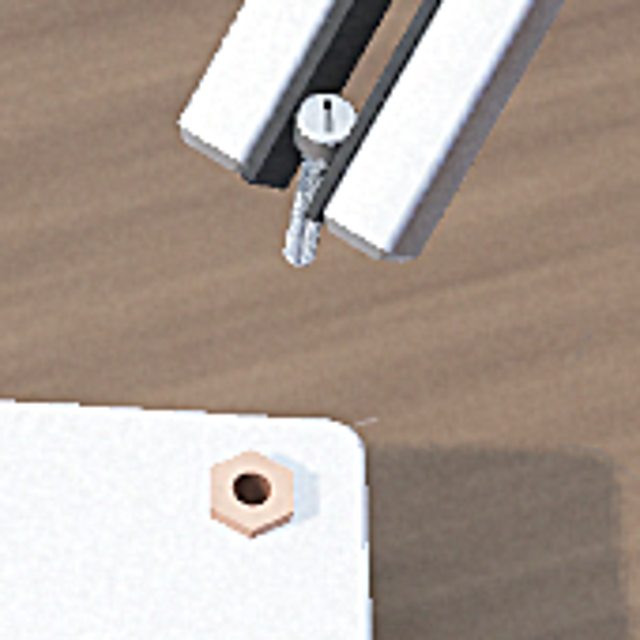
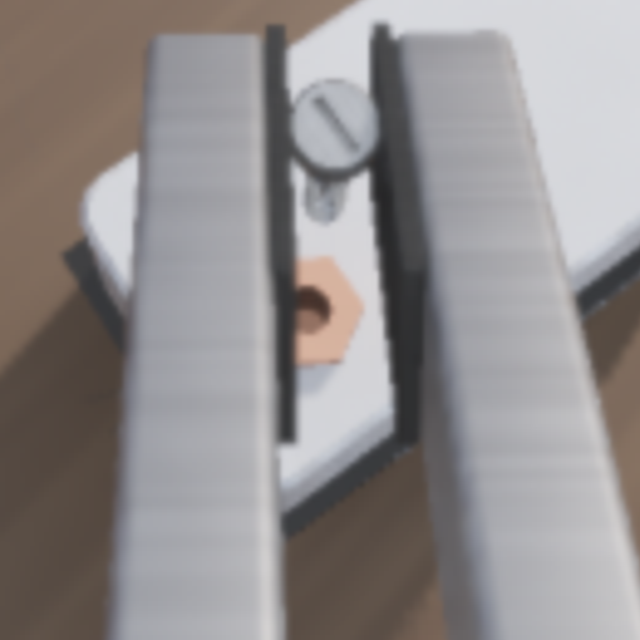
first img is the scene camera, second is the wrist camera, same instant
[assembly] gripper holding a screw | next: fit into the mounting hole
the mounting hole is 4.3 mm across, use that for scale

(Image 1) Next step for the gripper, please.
It's lined up and straight, so push it straight in.
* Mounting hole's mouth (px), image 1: (251, 489)
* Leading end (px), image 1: (299, 254)
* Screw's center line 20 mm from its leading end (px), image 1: (325, 127)
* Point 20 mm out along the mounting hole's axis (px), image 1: (271, 390)
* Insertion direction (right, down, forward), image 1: [-0.24, 0.44, 0.87]
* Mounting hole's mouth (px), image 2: (308, 309)
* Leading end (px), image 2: (324, 202)
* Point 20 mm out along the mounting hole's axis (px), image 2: (314, 268)
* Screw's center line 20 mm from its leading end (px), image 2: (334, 131)
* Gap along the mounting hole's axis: 44.6 mm
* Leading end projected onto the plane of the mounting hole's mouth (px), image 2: (307, 309)
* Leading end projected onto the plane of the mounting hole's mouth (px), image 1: (252, 489)
